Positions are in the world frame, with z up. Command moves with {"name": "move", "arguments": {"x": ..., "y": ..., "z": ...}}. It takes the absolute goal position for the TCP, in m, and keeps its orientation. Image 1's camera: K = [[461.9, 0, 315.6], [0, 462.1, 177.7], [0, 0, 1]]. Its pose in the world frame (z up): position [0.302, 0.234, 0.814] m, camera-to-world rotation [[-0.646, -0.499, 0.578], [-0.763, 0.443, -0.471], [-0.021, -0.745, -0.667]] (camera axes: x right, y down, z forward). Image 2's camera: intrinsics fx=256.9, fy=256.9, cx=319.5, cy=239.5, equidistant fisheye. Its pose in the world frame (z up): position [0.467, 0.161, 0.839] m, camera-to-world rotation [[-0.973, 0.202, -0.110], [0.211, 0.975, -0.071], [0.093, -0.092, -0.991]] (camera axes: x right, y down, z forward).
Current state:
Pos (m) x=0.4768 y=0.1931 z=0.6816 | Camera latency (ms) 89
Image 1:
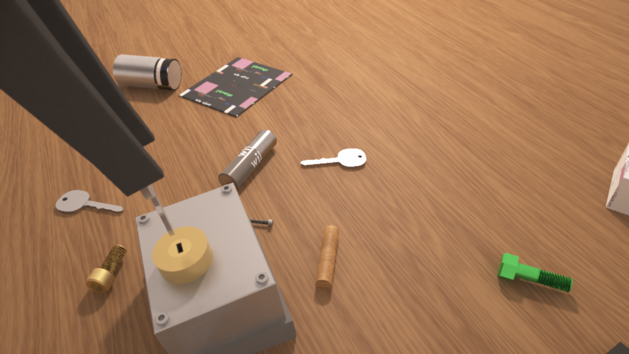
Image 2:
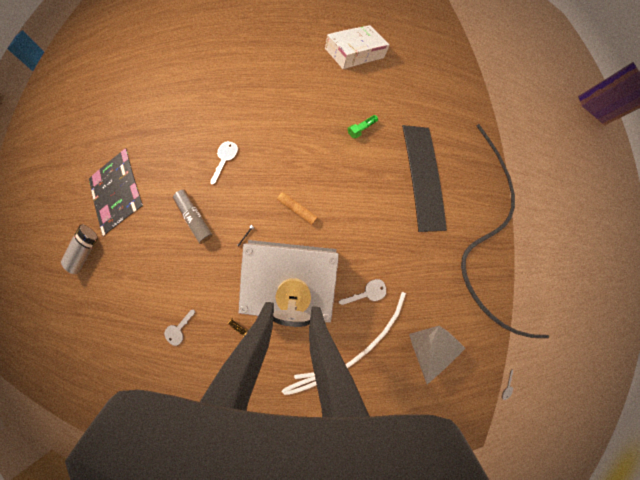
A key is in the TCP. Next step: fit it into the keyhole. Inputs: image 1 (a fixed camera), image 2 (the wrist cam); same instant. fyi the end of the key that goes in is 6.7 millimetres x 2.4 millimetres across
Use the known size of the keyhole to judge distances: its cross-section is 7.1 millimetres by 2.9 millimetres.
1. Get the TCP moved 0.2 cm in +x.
{"name": "move", "arguments": {"x": 0.4788, "y": 0.1931, "z": 0.6816}}

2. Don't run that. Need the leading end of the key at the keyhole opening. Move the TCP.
{"name": "move", "arguments": {"x": 0.4764, "y": 0.1919, "z": 0.6697}}

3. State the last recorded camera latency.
89 ms
